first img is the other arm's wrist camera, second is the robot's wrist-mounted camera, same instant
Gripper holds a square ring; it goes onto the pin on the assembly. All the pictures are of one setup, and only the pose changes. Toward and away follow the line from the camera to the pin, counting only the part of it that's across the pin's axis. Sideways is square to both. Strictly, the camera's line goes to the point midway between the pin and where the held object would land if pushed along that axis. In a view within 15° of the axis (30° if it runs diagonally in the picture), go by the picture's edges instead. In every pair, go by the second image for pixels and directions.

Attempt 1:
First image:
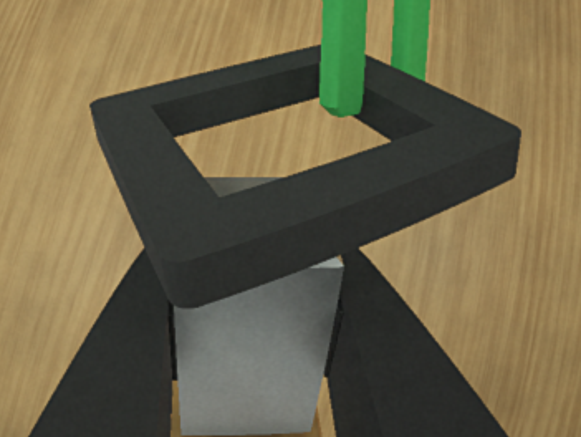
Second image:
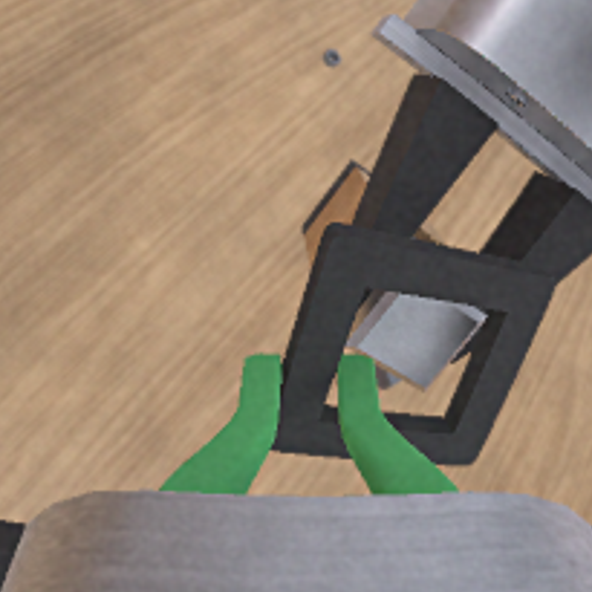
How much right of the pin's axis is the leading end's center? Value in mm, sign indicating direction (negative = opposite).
-4.5

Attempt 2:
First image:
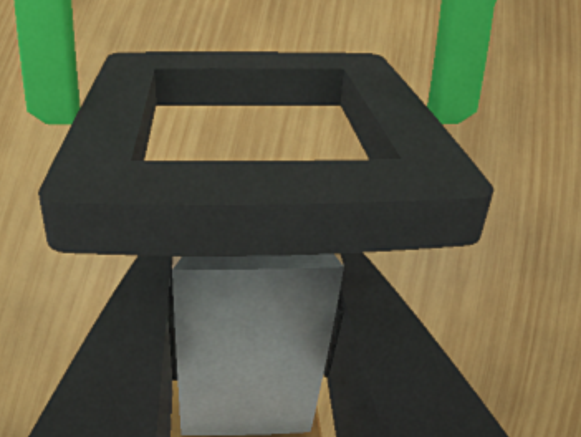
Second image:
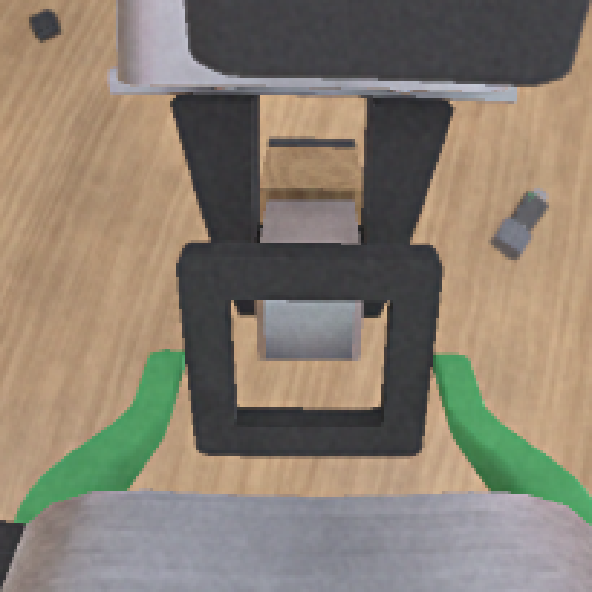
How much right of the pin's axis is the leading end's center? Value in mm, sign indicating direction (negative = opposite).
0.0

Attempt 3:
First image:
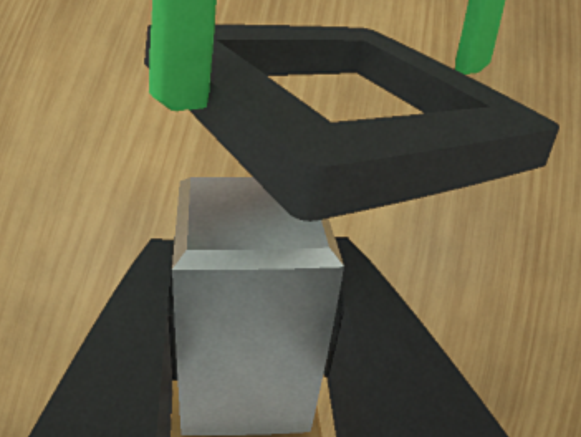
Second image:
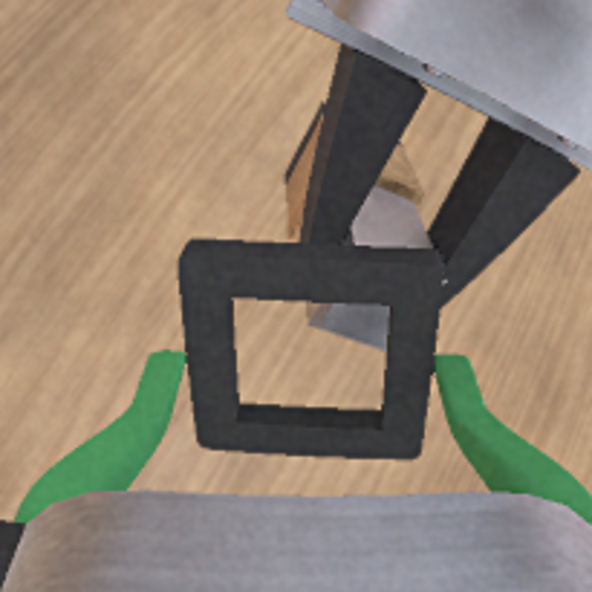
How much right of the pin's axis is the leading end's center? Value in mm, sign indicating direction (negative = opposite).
-16.1

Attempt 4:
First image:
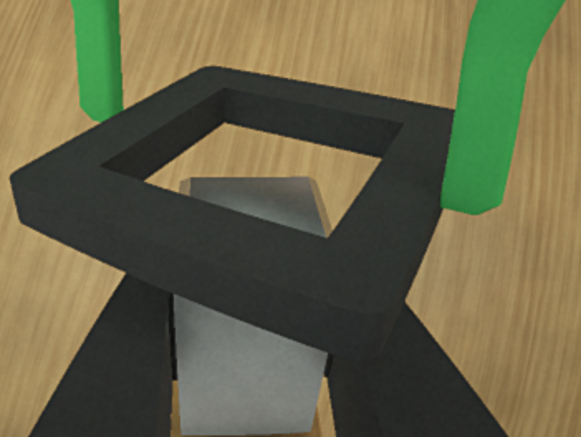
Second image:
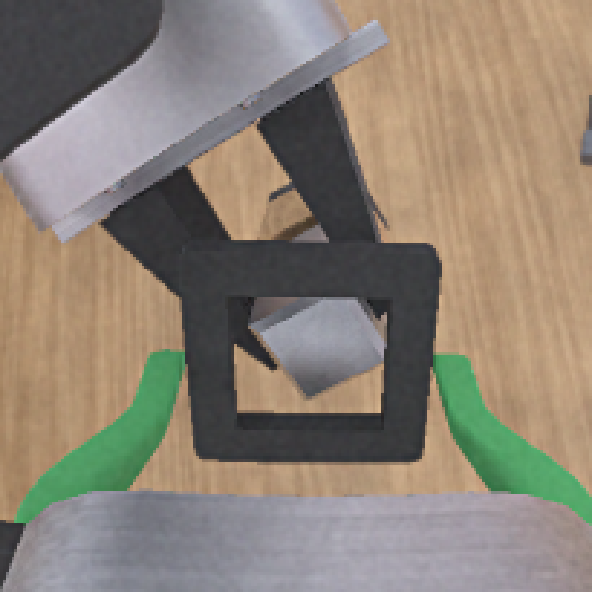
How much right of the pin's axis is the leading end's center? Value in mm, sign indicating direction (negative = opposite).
-2.8
